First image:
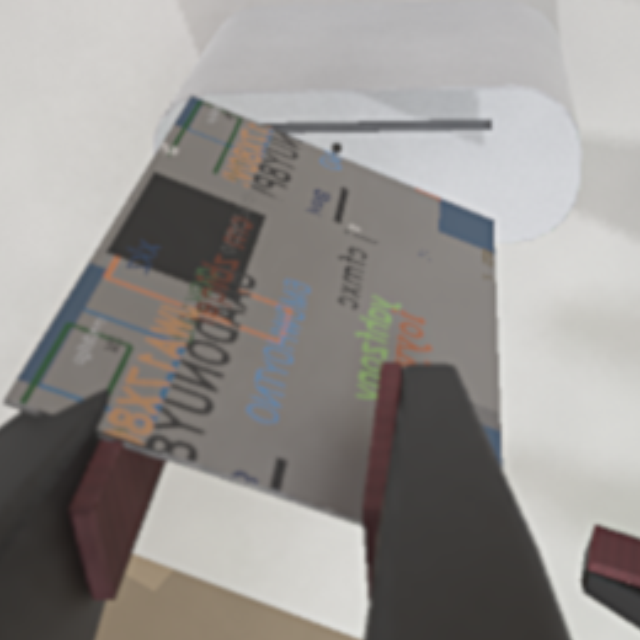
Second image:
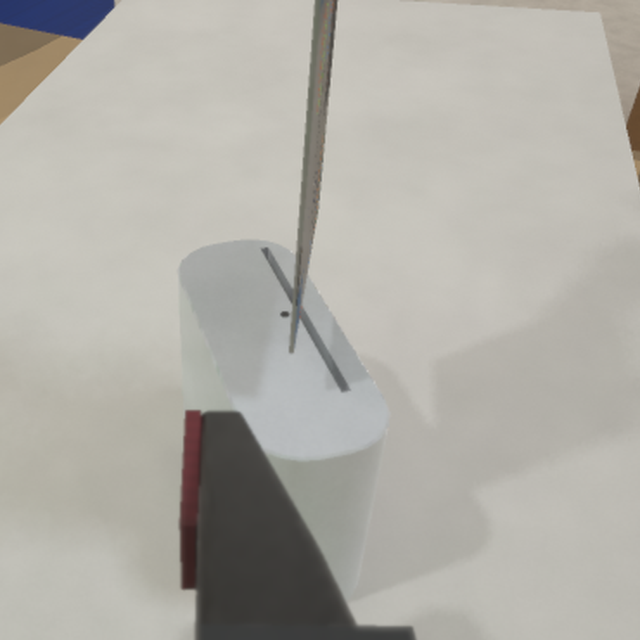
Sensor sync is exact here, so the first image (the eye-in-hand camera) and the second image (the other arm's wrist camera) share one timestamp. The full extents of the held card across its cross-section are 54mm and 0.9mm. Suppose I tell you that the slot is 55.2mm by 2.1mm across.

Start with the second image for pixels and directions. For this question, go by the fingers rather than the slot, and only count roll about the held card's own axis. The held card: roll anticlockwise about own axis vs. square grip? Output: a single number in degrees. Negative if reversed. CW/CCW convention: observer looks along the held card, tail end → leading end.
-24
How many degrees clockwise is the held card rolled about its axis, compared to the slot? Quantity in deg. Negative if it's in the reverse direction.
25
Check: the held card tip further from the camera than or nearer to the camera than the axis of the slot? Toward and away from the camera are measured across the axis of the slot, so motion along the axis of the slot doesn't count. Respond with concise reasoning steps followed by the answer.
The second image: leading end at (305, 273), slot at (301, 312)
The first image: leading end at (346, 160), slot at (335, 127)
Let g be the gap along the axis, d the offset away from the second image's camera, and s the offset to the right in the second image
s ≈ 0.2 mm
In the second image it looks 8.1 mm out along the axis: 0.8 g + 0.6 d = 8.1
In the first image it looks 3.3 mm across the axis (right is positive): -1.0 d + 0.05 s = 3.3
Solving: g = 12.6 mm, d = -3.3 mm
So: nearer
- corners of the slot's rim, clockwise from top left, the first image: (180, 124), (490, 118), (490, 130), (181, 135)
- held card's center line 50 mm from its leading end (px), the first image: (309, 313)
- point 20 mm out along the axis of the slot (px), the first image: (322, 173)
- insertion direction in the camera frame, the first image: [0.02, -0.55, 0.83]
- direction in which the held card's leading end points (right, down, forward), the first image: [0.02, -0.55, 0.83]
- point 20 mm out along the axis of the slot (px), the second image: (307, 235)
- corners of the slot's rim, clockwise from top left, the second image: (260, 249), (268, 247), (350, 389), (341, 391)
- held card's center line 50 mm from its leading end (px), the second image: (326, 27)
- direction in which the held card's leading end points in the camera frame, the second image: [0.03, 0.72, 0.69]
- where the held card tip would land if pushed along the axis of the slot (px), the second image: (301, 321)
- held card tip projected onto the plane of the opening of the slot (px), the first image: (353, 132)
